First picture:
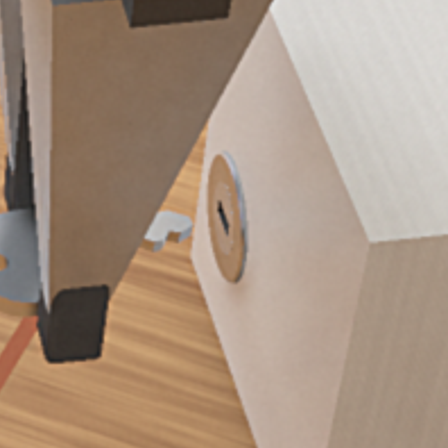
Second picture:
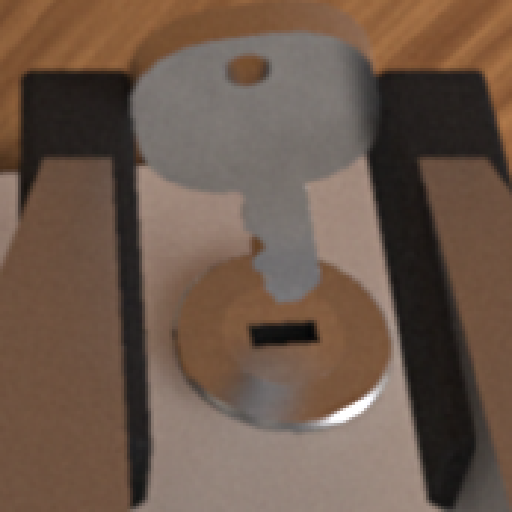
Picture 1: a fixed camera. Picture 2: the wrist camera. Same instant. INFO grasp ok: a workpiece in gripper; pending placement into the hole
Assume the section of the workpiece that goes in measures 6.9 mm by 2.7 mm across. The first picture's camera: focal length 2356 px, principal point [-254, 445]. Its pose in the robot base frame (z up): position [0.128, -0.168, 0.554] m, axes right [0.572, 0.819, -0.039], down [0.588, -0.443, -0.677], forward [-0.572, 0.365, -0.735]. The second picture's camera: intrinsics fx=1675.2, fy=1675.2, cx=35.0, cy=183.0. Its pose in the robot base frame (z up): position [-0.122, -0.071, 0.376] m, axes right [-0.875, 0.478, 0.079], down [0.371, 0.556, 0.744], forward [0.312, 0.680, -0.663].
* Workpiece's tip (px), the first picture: [189, 226]
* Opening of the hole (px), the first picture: [223, 217]
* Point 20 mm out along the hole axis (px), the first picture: [111, 229]
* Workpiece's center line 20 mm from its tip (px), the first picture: [86, 249]
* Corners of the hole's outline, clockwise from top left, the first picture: [219, 197], [229, 225], [227, 238], [217, 210]
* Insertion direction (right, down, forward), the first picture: [0.99, -0.11, 0.05]
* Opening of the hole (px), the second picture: [283, 334]
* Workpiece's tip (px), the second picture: [287, 290]
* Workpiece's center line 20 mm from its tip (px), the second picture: [267, 173]
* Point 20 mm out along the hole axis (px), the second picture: [306, 208]
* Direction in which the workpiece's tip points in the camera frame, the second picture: [0.21, 0.59, 0.78]
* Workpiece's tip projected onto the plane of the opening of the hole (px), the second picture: [281, 325]
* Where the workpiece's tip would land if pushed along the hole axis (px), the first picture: [222, 222]

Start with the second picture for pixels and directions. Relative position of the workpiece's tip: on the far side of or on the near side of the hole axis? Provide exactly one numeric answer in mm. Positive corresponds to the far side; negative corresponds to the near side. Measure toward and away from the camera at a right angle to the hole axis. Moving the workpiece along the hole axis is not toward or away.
1

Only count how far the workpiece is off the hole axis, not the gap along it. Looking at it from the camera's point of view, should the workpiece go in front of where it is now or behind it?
front

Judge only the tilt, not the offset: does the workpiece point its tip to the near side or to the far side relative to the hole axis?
Far side
